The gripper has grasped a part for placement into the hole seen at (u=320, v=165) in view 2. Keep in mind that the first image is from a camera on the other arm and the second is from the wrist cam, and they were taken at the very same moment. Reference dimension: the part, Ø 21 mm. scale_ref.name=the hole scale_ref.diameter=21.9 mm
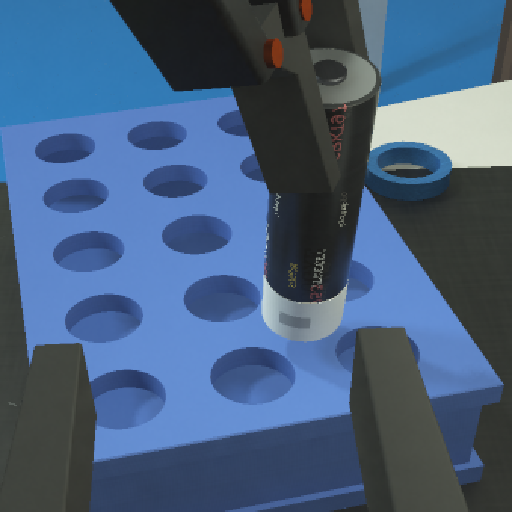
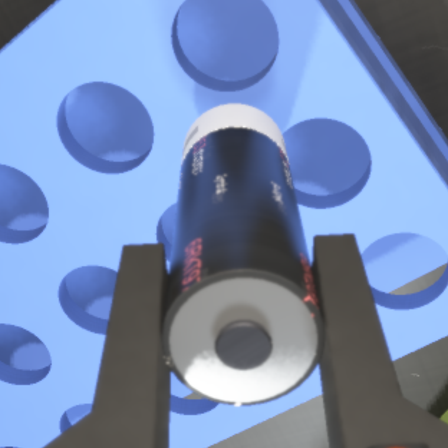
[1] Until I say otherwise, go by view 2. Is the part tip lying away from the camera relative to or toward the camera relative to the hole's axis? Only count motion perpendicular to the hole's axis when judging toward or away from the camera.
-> toward

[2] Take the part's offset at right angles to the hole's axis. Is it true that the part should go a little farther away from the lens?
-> Yes

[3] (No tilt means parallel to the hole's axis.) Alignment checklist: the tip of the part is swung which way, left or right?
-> left

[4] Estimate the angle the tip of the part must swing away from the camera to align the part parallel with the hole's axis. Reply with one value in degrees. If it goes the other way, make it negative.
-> -7

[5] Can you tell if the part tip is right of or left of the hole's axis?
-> left

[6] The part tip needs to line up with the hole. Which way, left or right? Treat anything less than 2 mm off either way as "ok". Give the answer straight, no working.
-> right

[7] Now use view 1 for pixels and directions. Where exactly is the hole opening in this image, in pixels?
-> (252, 374)

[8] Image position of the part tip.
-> (302, 312)

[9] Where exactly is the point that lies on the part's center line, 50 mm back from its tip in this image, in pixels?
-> (319, 156)

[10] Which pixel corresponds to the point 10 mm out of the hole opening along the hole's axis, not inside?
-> (252, 345)

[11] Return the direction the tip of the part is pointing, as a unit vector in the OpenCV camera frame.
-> [0.01, 0.62, 0.79]

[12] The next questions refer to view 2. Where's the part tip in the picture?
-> (234, 153)

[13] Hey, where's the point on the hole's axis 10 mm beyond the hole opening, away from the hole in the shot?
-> (318, 186)

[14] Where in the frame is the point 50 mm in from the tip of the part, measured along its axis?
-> (239, 268)

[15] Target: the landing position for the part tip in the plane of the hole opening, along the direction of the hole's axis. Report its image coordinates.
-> (239, 133)

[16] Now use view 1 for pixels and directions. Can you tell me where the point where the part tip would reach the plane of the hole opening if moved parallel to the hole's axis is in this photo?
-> (300, 340)

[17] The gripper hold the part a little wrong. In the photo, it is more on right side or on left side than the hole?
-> Right side

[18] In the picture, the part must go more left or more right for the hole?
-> More left
